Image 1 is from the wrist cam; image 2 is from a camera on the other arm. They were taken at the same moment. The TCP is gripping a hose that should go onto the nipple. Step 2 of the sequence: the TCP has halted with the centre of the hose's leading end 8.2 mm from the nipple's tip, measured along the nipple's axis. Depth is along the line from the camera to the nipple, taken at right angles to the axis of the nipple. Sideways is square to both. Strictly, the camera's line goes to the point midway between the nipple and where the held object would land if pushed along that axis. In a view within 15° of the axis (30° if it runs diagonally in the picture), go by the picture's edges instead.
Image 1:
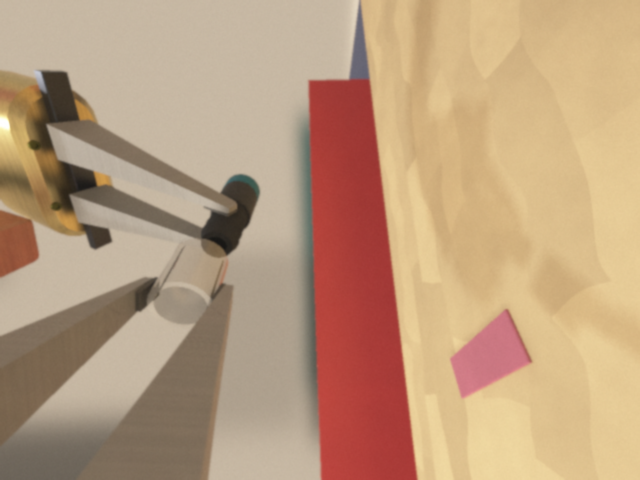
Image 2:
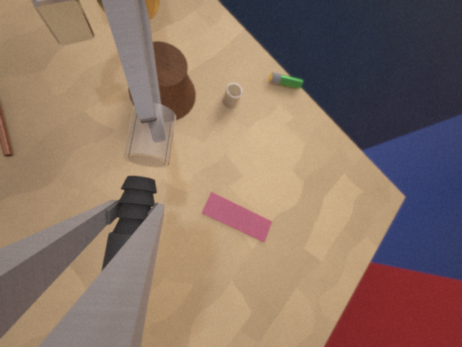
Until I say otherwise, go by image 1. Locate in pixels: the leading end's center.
(201, 260)
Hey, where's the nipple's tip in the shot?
(216, 245)
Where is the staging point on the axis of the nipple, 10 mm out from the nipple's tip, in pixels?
(210, 258)
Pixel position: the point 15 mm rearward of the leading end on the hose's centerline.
(191, 283)
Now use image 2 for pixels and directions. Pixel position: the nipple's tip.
(141, 178)
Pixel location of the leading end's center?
(146, 161)
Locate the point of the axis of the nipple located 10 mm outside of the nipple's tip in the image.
(144, 159)
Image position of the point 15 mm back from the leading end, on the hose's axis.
(151, 133)
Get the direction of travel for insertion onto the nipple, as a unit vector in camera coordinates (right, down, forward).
[-0.08, 0.97, -0.21]
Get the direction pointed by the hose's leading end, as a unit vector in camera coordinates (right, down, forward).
[-0.07, 0.96, -0.25]
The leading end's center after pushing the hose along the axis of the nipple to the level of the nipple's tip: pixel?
(144, 177)
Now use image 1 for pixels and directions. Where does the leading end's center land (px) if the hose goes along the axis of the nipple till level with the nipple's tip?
(207, 249)
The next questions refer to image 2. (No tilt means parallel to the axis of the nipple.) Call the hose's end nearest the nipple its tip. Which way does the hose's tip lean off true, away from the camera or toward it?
Toward
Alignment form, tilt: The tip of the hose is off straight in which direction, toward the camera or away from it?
The tip is off straight by 2.4° toward the camera.
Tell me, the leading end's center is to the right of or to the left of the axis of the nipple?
Right
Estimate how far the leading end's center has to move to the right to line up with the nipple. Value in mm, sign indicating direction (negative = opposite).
-1
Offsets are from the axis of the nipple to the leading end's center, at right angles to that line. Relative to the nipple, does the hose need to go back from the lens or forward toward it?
Back from the lens, 5 mm.
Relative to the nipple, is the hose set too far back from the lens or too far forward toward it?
Too far forward toward the lens, 5 mm.
